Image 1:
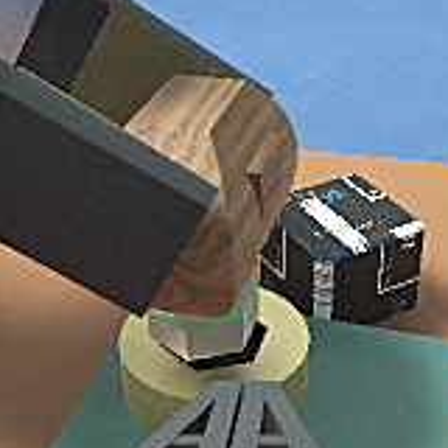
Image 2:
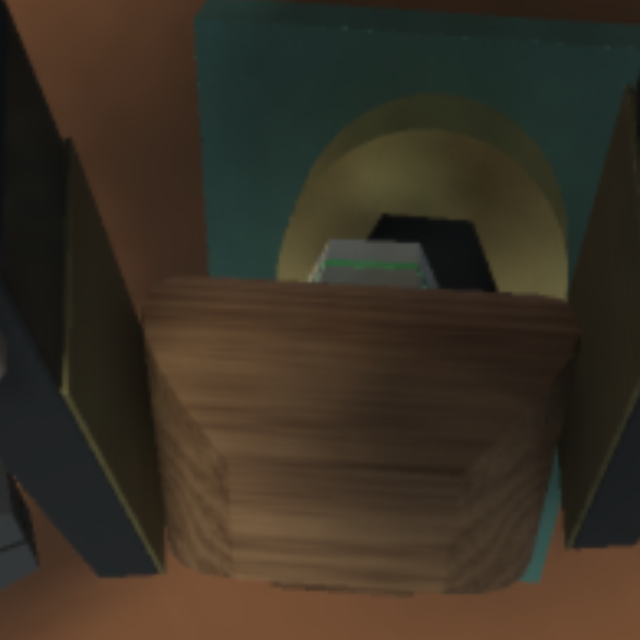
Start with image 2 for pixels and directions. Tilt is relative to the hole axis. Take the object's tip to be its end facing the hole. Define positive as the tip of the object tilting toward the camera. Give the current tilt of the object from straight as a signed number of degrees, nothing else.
-3
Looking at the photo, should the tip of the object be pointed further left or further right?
It should be pointed further right.
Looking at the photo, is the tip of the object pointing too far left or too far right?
It's pointing too far left.
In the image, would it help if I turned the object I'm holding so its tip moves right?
Yes
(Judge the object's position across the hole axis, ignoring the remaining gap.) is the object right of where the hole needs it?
no
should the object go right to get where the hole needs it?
yes
